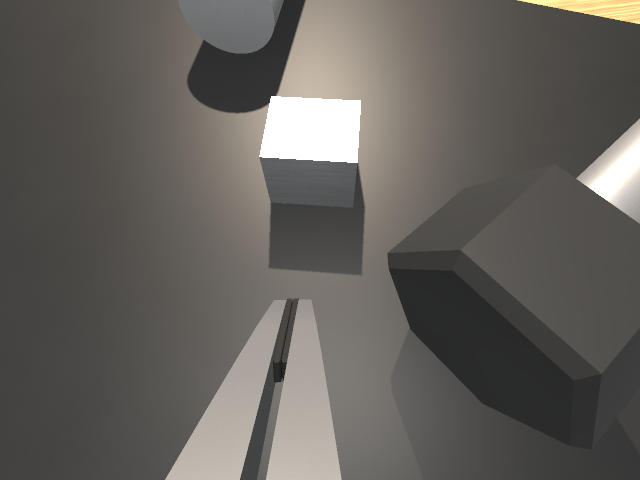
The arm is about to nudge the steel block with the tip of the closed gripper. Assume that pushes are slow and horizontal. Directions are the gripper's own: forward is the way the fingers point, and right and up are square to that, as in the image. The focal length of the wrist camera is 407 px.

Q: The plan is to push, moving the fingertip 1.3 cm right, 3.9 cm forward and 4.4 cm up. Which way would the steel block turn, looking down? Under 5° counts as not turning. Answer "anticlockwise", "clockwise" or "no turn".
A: anticlockwise
